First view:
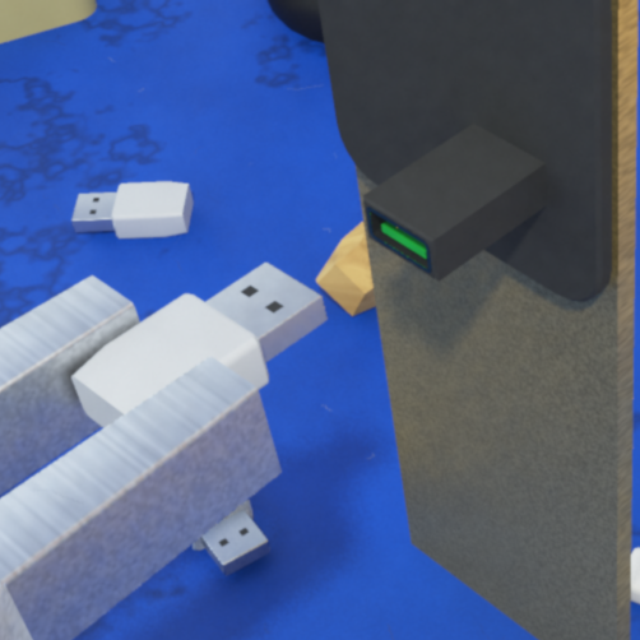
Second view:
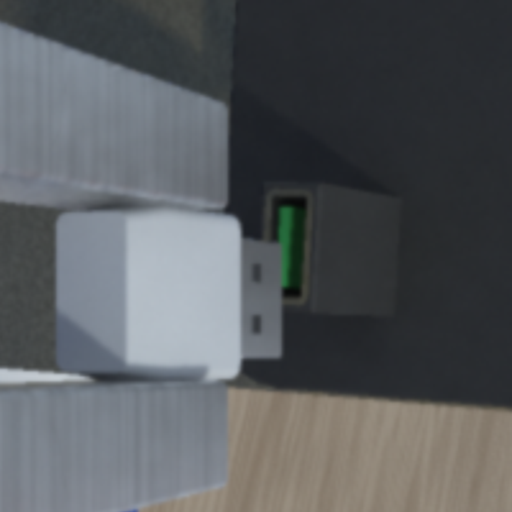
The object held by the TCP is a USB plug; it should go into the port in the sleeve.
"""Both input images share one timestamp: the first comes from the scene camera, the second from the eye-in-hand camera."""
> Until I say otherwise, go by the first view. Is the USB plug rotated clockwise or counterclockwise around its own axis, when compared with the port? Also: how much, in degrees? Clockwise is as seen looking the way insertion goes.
4° counterclockwise
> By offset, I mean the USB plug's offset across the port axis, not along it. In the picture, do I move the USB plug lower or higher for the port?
Move it lower in the picture.
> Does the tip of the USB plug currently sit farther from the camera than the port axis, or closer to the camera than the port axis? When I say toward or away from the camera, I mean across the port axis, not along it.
closer
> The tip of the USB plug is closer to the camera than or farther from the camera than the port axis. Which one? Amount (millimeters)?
11.5 mm closer
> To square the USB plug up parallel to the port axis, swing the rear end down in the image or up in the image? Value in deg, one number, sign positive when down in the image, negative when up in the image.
0
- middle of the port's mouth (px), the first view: (399, 239)
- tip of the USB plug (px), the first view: (297, 290)
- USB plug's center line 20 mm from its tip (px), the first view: (182, 367)
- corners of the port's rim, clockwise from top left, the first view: (369, 210), (425, 244), (428, 269), (373, 234)
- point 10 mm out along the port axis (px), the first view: (349, 273)
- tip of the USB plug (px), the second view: (263, 300)
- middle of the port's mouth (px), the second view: (287, 246)
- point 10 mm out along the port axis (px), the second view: (247, 242)
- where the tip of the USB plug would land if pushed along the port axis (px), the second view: (358, 304)
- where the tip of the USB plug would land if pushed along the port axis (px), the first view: (422, 206)
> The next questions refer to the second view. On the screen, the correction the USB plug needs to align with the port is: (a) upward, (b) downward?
(a) upward
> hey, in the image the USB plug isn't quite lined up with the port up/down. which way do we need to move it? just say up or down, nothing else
up
